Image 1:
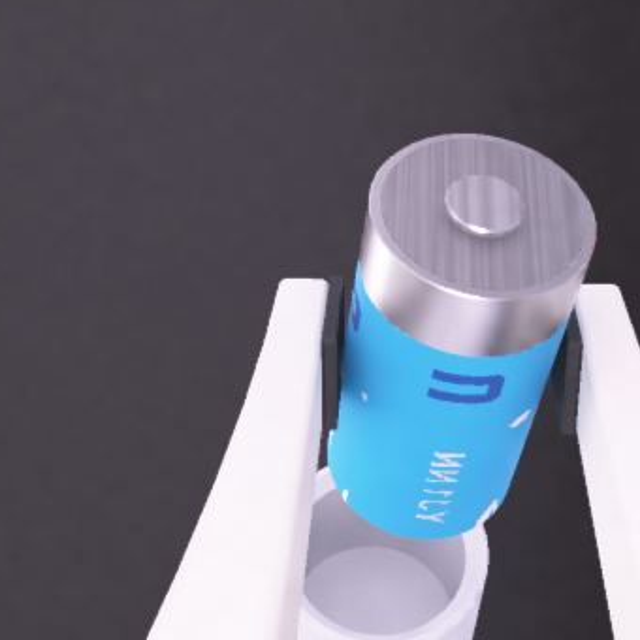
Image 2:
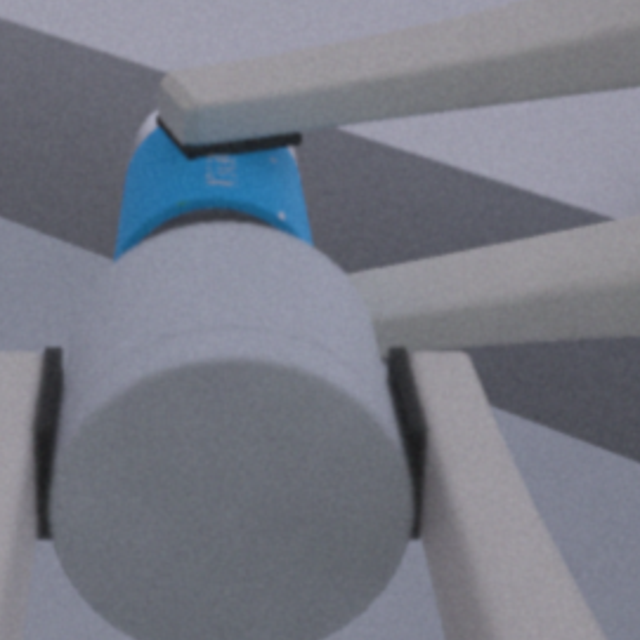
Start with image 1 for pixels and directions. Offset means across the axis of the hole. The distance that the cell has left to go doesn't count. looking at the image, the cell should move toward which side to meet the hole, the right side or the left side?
the left side

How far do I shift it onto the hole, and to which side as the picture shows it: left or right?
4.1 mm to the left

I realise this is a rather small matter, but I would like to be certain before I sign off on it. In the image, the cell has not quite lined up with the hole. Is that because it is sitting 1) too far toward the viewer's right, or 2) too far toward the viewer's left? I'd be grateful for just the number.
1

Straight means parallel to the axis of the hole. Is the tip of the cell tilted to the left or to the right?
The tip is tilted to the left.

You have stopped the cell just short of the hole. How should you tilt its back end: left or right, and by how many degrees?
Left, 4°
